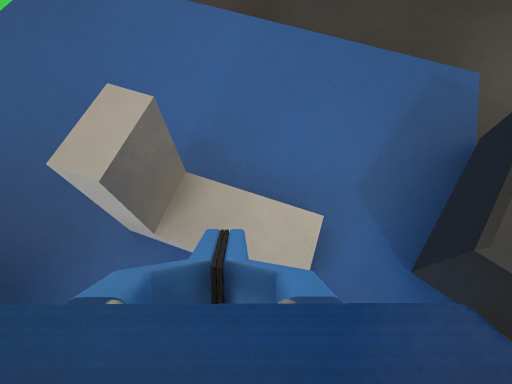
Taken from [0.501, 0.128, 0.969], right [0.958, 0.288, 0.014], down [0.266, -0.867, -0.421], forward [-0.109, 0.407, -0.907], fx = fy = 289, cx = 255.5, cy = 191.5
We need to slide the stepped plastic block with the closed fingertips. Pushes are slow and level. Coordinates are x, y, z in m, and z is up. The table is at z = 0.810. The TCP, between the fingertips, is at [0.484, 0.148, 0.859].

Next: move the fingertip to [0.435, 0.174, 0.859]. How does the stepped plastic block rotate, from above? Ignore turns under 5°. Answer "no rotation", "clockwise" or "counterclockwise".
clockwise

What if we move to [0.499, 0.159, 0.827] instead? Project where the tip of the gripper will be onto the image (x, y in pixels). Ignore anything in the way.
[267, 258]

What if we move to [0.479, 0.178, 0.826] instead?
[239, 213]

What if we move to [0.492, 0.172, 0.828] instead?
[259, 229]
